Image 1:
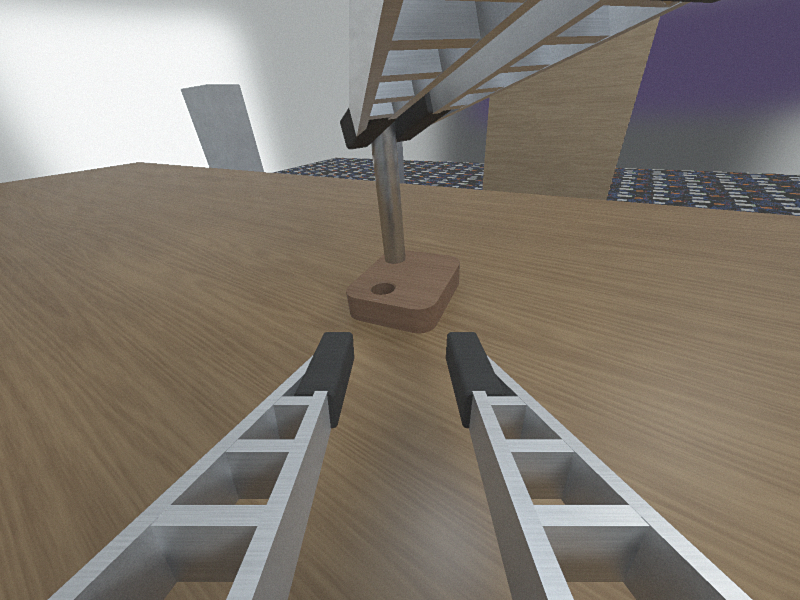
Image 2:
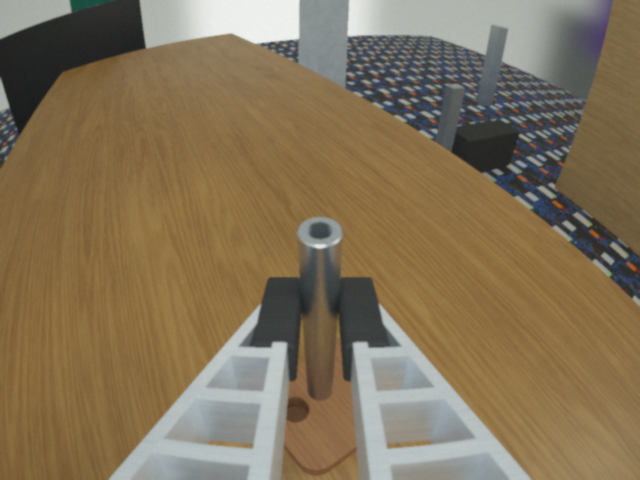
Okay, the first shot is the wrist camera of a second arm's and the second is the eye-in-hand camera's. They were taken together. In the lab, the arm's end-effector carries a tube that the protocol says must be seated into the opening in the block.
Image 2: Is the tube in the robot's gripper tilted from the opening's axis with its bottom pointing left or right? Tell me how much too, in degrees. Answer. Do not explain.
1° right
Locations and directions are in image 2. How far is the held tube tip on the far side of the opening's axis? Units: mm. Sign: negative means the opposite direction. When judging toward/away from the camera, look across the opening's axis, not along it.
5.0
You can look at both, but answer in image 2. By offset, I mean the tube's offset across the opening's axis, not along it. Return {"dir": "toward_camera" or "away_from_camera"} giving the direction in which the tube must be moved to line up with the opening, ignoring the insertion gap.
{"dir": "toward_camera"}
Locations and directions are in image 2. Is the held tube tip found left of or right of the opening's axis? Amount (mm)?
11.6 mm right
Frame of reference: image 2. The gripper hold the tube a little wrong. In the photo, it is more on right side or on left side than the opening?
Right side
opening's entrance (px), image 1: (382, 287)
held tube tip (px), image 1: (395, 259)
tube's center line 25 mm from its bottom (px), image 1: (390, 214)
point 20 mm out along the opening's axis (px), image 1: (379, 253)
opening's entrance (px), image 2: (294, 408)
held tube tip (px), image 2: (320, 389)
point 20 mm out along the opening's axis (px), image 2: (293, 392)
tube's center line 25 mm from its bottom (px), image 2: (320, 363)
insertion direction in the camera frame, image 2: [-0.02, 0.74, 0.67]
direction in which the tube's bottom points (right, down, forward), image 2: [0.00, 0.74, 0.67]
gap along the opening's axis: 11.8 mm
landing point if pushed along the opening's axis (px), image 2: (319, 399)
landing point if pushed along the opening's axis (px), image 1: (396, 277)
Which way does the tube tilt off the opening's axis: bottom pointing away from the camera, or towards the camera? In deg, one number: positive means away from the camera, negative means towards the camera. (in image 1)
1
